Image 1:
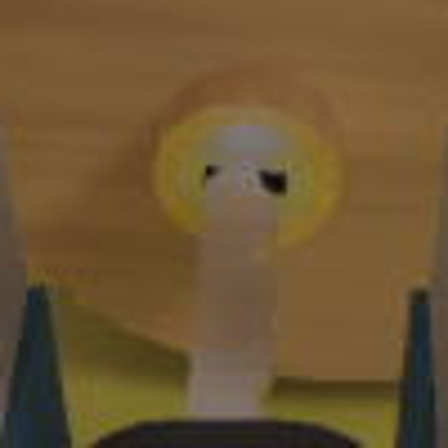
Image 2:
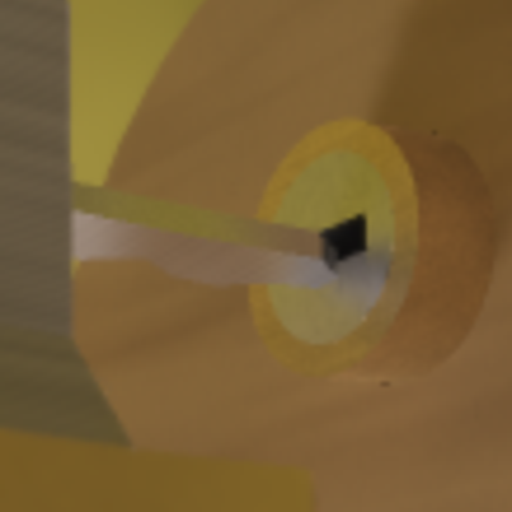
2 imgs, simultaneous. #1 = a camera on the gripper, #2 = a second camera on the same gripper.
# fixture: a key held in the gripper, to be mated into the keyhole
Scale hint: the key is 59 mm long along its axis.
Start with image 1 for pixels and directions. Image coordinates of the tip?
(245, 168)
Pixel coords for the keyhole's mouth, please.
(245, 180)
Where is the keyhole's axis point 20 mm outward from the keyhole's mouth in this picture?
(223, 321)
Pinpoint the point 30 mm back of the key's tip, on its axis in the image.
(231, 409)
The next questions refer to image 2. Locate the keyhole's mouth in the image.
(328, 247)
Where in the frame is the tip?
(326, 269)
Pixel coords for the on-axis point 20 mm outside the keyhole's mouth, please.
(62, 203)
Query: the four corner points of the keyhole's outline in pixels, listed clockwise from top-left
(290, 244), (365, 211), (368, 249), (292, 281)
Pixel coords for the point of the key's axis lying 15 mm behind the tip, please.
(123, 232)
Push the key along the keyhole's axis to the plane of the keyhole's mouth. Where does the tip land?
(330, 270)
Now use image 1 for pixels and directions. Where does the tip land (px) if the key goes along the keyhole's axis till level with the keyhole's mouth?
(246, 166)
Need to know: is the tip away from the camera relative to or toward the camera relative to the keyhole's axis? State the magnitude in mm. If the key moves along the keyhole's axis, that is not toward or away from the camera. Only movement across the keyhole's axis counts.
toward, 1.6 mm
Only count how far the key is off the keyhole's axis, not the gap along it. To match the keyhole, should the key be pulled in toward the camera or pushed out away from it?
Pushed out
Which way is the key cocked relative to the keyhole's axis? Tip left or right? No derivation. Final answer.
left
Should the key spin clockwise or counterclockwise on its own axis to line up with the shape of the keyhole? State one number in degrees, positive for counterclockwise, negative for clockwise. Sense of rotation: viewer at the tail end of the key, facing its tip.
-3
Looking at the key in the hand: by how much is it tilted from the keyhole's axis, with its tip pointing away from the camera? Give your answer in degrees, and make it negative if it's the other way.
-3
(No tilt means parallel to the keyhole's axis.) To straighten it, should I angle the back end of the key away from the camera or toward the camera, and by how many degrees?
Toward the camera, 3 degrees
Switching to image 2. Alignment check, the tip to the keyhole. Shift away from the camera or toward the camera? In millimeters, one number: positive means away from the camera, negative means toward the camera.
0.6
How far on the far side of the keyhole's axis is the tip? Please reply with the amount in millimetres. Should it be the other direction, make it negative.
-0.6
